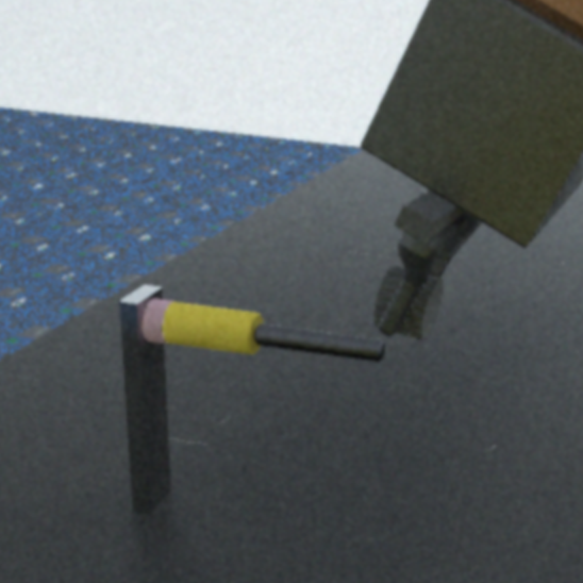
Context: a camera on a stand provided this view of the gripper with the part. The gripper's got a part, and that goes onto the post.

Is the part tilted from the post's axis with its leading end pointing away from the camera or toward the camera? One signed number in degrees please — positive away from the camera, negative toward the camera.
3

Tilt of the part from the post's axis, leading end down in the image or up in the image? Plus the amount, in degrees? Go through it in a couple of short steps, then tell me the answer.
Leading end at [385, 296]
10 mm back along its center line: [417, 305]
If it were straight, that would be at [418, 300]
The difference has a component of 5.3 px down in the image
At about 3.42 px/mm, that's 5.3 / 3.42 = 1.5 mm
Its tail end leans asin(1.5 / 10) = 9° that way, so its leading end points up in the image
Answer: up, 9°

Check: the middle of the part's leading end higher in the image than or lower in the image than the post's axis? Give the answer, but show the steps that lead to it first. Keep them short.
Leading end at [385, 296], post at [383, 351]
Gap along the axis ≈ 3.2 mm
Pushed straight on, it lands at [375, 294]
Its miss has a component of 54.7 px up in the image
Scale that way ≈ 3.28 px/mm
Offset = 54.7 / 3.28 = 16.7 mm
Answer: higher
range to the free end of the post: 31.1 cm
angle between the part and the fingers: 73°
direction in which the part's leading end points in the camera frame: [-0.94, -0.28, 0.17]
